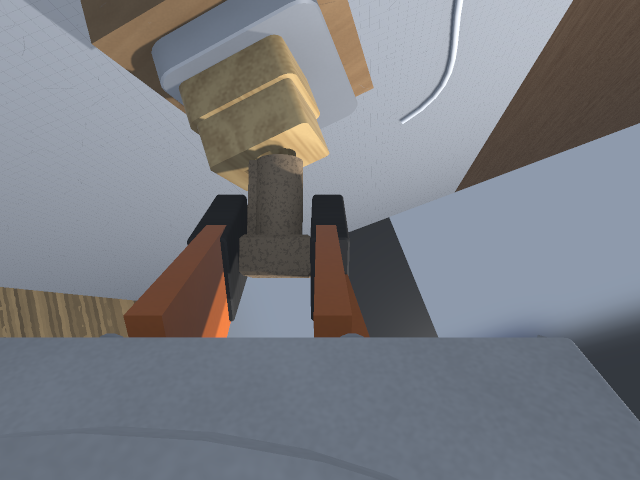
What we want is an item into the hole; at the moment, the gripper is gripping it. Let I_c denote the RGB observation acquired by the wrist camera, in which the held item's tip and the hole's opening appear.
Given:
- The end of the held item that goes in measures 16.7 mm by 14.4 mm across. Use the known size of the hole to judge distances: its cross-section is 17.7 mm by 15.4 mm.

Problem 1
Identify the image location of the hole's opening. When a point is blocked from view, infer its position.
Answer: [273, 161]

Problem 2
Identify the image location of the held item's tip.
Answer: [280, 161]

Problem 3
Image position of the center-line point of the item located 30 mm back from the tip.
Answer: [278, 257]

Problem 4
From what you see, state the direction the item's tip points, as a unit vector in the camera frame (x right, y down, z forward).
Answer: [0.00, -0.99, 0.14]

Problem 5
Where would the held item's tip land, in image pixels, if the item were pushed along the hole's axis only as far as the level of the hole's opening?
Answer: [276, 152]

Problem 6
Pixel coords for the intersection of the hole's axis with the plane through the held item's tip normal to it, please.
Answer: [277, 170]

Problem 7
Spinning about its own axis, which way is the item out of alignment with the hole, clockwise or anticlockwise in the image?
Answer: It's out clockwise.

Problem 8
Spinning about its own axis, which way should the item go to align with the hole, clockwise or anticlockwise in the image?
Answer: It should go anticlockwise.

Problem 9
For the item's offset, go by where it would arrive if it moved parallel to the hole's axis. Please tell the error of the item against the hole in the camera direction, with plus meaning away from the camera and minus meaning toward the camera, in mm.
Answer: -5.4 mm

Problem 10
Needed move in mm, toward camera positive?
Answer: -5.4 mm

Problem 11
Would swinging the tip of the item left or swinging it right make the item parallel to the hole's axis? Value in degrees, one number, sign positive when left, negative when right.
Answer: +20

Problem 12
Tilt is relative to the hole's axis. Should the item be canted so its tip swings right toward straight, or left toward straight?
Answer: Left
